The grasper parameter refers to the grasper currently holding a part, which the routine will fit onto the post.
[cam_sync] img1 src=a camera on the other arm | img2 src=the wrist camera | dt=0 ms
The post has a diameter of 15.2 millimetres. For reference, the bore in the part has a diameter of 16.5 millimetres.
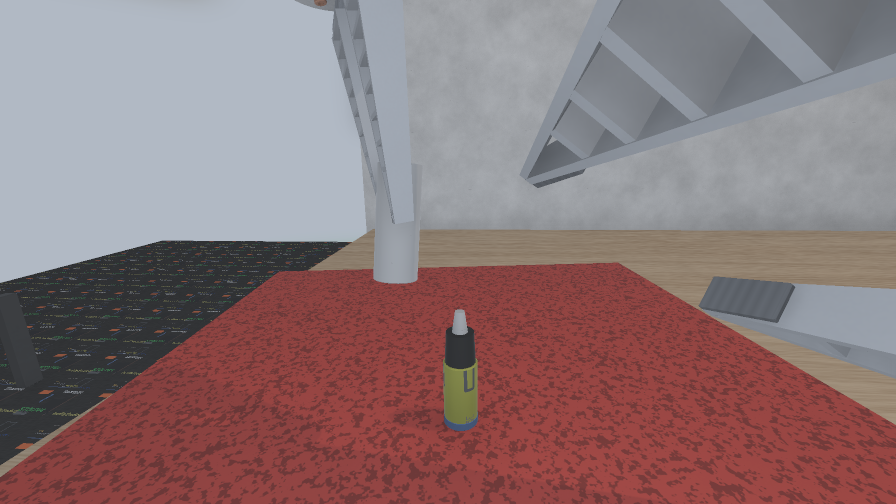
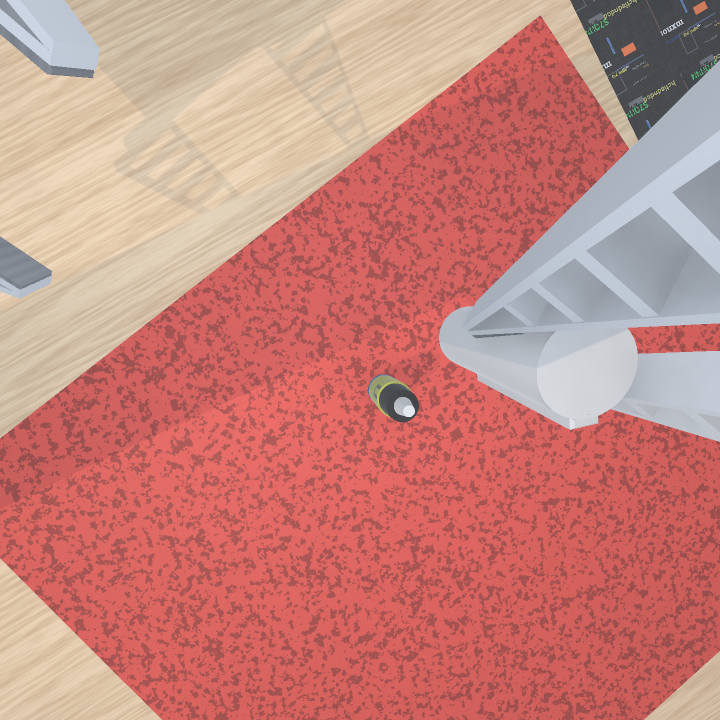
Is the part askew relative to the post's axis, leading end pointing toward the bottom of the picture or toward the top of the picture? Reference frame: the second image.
up

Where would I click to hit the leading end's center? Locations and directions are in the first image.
x=395, y=279

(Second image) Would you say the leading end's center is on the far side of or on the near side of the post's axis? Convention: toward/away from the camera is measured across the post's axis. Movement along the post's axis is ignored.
far side

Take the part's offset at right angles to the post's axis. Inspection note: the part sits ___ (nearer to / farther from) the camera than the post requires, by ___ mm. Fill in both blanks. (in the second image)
Farther from, 4.2 mm

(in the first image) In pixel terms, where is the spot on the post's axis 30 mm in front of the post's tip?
x=459, y=249

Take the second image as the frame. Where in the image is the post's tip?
x=409, y=411

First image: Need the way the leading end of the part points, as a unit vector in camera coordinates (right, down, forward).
[-0.06, 0.99, 0.12]

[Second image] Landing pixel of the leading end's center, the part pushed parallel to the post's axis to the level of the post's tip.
x=443, y=337

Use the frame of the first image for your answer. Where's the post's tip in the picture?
x=459, y=311

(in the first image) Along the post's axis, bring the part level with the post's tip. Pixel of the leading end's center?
x=397, y=325

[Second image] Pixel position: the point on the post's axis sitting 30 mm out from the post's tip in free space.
x=434, y=432

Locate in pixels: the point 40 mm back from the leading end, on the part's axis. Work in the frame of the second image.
x=556, y=359

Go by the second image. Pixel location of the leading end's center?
x=467, y=336

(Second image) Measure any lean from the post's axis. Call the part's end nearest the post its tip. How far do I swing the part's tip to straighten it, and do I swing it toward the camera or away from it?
3°, away from the camera

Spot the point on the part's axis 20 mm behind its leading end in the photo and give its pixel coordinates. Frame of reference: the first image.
x=397, y=232
